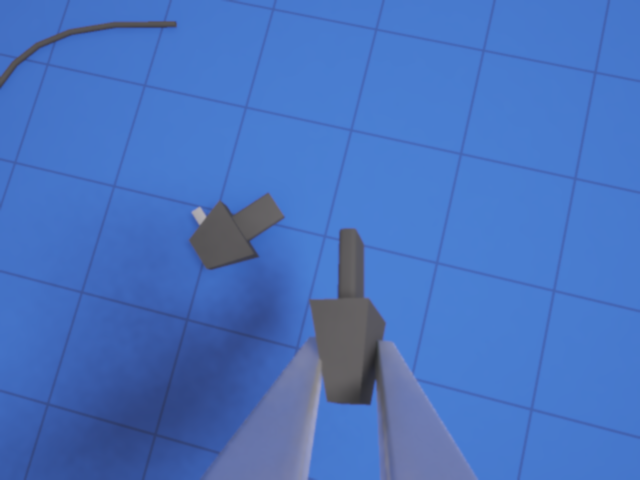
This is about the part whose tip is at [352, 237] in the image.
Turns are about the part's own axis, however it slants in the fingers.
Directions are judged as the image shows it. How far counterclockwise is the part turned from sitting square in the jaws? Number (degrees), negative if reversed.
12

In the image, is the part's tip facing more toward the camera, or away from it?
away
